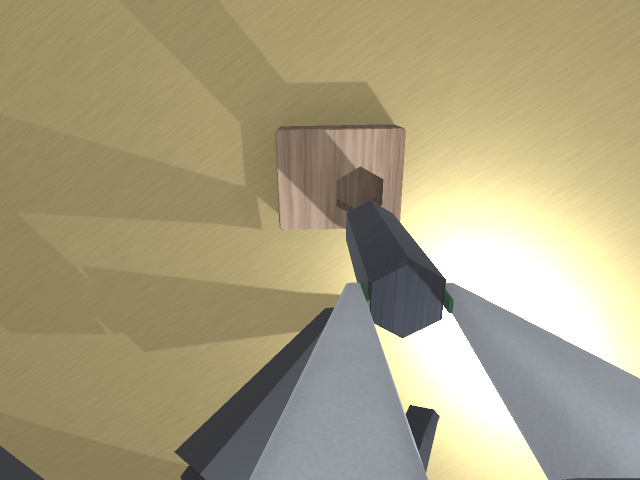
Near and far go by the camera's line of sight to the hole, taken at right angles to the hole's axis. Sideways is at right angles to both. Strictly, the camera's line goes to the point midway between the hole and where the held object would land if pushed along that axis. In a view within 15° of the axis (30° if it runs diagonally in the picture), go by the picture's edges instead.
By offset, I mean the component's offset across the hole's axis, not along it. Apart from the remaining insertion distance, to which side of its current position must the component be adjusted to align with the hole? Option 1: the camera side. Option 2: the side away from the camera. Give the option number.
1

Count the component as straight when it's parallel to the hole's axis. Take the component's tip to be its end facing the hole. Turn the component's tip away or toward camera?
toward

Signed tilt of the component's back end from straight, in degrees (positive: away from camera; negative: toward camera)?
-3°
